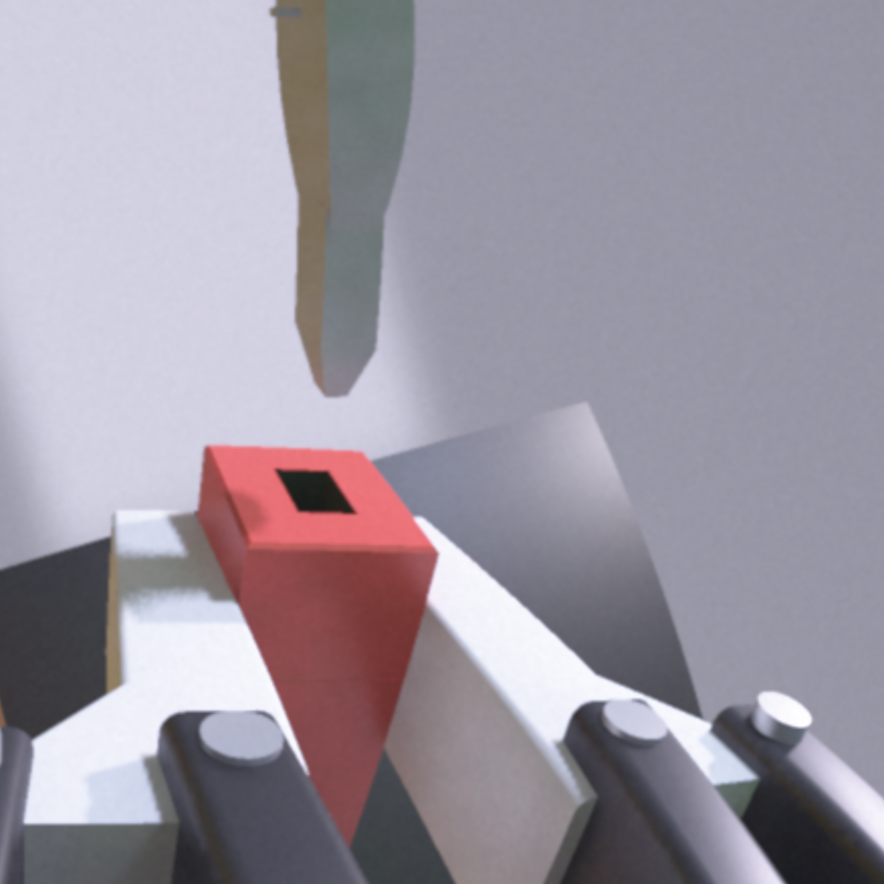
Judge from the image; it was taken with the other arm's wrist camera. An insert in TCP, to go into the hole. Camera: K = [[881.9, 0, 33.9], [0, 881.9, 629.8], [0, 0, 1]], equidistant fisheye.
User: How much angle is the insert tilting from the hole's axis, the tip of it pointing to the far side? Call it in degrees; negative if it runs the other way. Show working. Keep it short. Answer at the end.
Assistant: If it were straight, the insert would be seen about 73° from end-on
It's seen about 71° from end-on
Its rear end leans 73 - 71 = 2° to the near side, so its tip points to the far side
=> +2
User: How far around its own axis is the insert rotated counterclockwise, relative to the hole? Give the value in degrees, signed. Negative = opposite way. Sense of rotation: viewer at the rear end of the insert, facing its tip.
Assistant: -1
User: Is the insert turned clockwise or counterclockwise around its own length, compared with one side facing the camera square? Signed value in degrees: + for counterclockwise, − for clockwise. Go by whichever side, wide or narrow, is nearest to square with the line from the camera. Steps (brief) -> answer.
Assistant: Across its tip, its midline runs from [319, 390] to [340, 389]
Square to the camera, that would run from [319, 388] to [341, 391]
So it's rolled about 18° counterclockwise
=> +18
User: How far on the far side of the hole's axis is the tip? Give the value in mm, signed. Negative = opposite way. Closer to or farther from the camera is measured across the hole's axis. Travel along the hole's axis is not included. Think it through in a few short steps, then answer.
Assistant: Tip at [330, 390], hole at [314, 490]
Gap along the axis ≈ 10.4 mm
Pushed straight in, it lands at [312, 508]
Its miss has a component of 18.1 px to the near side
Scale that way ≈ 4.89 px/mm
Offset = 18.1 / 4.89 = 3.7 mm
=> -3.7
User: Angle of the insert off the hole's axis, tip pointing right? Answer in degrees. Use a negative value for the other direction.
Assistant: +4
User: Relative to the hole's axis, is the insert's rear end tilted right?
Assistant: No
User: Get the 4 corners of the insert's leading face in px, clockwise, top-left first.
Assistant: [314, 383], [335, 383], [346, 397], [325, 397]
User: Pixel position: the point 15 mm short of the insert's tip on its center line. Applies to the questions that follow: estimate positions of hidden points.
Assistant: [339, 199]
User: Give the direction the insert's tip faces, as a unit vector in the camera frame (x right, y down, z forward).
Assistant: [0.07, 0.81, 0.58]
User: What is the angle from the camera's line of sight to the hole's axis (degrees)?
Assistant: 66
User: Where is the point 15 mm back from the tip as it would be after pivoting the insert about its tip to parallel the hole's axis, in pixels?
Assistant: [353, 200]
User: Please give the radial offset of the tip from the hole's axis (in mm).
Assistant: 3.7
